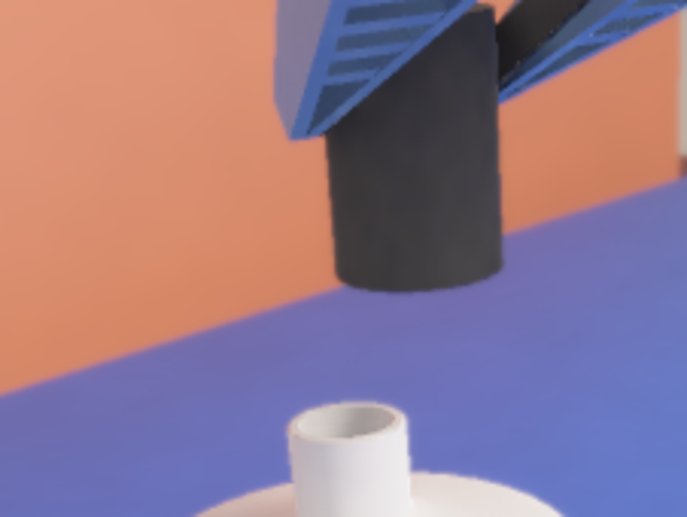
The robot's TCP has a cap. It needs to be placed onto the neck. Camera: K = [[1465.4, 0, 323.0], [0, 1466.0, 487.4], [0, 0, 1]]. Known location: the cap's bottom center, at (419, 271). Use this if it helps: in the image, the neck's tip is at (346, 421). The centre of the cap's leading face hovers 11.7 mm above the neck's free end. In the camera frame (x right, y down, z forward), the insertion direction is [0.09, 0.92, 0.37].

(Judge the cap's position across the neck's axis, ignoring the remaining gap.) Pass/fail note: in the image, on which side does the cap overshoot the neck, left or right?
Right
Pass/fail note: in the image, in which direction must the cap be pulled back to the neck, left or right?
Left
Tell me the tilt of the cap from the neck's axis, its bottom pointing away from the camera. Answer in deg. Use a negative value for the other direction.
0
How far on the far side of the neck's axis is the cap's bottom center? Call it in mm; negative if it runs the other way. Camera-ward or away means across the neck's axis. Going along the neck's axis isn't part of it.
13.7
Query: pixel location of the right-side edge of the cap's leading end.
(503, 265)
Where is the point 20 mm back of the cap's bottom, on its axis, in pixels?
(408, 82)
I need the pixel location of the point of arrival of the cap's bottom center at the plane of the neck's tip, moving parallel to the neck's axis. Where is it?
(425, 374)
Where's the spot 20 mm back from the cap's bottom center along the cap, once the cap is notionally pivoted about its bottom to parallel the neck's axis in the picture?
(406, 82)
